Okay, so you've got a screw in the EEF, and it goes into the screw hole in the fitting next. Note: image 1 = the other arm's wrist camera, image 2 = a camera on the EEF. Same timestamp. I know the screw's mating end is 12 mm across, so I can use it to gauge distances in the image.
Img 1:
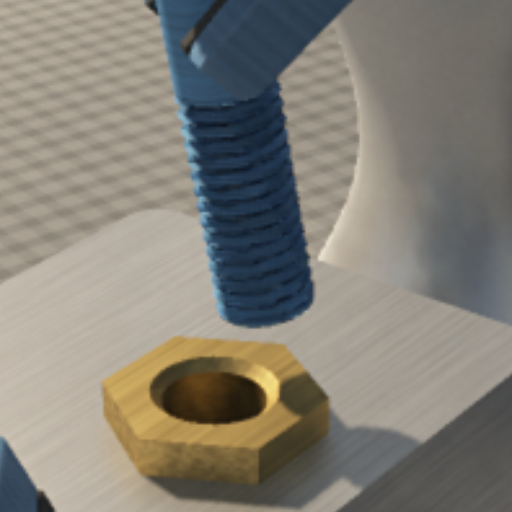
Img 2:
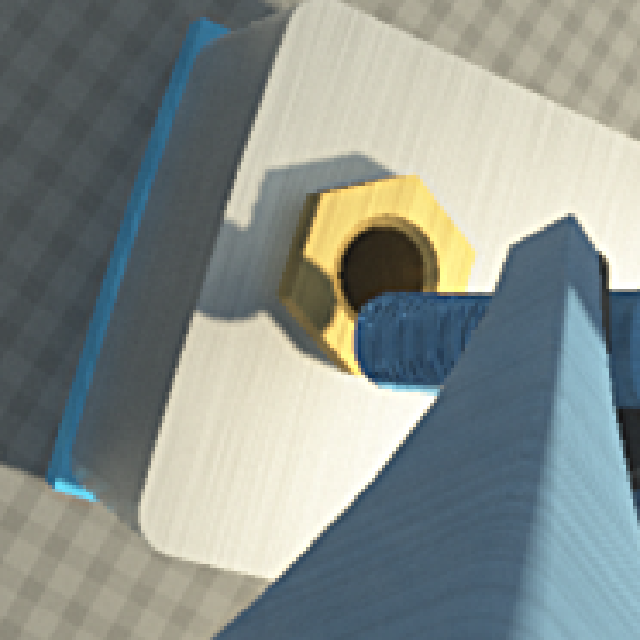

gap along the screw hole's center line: 8.0 mm
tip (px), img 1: [266, 304]

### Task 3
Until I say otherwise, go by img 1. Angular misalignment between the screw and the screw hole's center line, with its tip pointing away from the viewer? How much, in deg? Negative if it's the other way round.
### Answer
0
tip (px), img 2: [390, 342]
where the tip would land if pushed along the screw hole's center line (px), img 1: [266, 362]

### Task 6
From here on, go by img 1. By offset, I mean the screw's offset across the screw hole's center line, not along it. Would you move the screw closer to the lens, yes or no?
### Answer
Yes
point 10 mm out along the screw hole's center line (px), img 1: [213, 315]
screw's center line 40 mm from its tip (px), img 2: [635, 348]
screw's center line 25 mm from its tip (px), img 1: [230, 110]
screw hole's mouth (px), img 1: [214, 389]
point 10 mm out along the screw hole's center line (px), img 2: [425, 277]
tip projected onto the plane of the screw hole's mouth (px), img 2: [361, 337]
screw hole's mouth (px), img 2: [387, 274]

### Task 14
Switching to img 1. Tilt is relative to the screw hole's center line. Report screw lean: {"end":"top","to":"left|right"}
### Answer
{"end":"top","to":"left"}

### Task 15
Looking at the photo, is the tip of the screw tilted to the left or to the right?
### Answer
To the right.
